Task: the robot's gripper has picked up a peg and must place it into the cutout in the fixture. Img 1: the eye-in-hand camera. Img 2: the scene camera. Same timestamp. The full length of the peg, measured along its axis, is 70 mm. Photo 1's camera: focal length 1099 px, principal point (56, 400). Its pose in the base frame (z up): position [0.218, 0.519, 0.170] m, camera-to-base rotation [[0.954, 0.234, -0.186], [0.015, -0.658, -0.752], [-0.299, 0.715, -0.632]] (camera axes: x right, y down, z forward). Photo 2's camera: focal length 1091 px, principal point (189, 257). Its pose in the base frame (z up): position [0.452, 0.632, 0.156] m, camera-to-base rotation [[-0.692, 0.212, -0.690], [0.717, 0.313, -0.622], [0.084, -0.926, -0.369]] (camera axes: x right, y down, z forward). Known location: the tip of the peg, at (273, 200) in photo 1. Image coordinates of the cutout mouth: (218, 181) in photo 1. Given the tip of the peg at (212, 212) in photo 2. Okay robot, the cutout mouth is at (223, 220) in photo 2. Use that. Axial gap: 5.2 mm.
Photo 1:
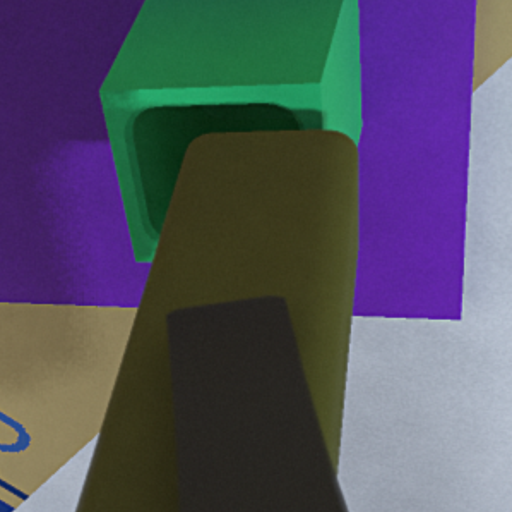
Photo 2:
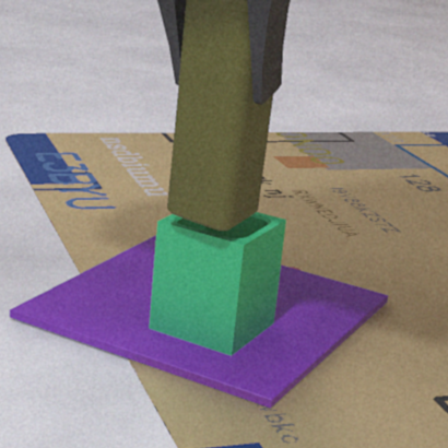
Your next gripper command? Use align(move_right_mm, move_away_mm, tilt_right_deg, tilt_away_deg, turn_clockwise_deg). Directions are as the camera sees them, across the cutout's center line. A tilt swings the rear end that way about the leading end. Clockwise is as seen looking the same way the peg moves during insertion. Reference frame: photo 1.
align(-8.1, 3.5, -3, 4, -2)
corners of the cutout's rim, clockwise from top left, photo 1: (125, 110), (296, 105), (307, 248), (152, 245)
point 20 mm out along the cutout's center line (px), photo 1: (187, 270)
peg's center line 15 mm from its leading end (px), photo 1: (261, 266)
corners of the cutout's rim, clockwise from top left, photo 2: (171, 220), (208, 202), (273, 219), (239, 239)
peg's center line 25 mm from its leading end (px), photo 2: (221, 135)
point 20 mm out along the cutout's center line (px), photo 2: (229, 159)
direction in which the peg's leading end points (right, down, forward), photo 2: [-0.09, 0.89, 0.45]
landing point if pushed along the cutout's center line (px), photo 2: (211, 227)
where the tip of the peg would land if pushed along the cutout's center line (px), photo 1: (280, 178)
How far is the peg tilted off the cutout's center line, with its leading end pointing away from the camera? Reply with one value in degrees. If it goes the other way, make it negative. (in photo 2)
5
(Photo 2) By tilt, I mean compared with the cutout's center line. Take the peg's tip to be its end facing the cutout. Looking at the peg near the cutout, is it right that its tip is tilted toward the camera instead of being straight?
No
